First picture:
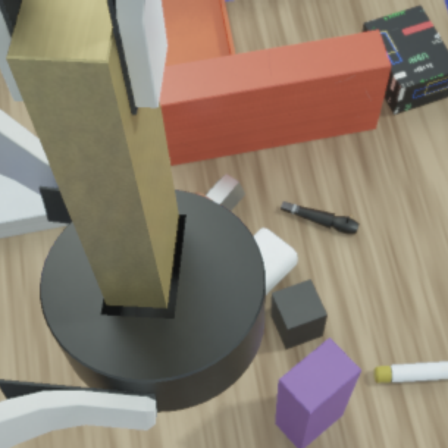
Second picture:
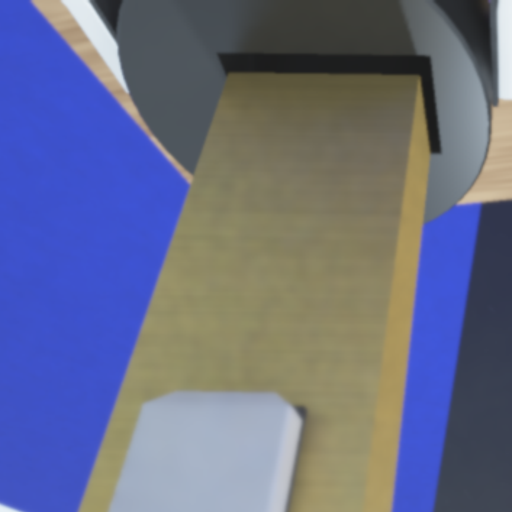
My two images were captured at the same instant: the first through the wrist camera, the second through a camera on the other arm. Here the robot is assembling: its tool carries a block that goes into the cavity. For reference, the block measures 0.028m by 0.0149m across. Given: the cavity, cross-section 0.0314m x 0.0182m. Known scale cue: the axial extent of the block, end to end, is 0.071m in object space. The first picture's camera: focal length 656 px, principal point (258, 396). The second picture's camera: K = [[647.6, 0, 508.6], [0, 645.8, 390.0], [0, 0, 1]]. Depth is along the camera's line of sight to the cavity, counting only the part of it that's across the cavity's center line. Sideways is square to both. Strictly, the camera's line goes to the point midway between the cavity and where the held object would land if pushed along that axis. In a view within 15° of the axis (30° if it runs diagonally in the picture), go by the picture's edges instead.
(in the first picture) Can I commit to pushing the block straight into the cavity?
Yes. It's lined up and straight, so guide it straight in.
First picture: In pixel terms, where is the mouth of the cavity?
(145, 263)
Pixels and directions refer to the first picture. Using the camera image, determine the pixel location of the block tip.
(143, 258)
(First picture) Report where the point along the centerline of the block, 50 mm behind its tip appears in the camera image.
(101, 101)
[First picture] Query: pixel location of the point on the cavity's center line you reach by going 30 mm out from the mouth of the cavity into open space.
(123, 183)
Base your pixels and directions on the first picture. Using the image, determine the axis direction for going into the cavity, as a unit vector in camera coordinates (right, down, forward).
[-0.01, 0.38, 0.93]
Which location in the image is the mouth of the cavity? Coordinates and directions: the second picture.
(337, 107)
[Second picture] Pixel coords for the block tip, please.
(336, 115)
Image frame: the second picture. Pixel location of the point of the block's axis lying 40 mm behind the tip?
(290, 328)
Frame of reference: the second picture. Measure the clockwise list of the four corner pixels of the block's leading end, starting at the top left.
(229, 71), (419, 74), (430, 154), (263, 151)
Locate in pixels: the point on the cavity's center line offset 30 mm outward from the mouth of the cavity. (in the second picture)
(306, 255)
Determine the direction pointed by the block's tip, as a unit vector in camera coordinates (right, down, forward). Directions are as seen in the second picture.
[0.02, -0.88, 0.47]
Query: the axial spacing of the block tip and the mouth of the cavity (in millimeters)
2 mm
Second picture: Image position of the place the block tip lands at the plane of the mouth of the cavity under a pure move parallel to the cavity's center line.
(337, 107)
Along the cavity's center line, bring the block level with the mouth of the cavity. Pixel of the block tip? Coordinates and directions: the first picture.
(145, 263)
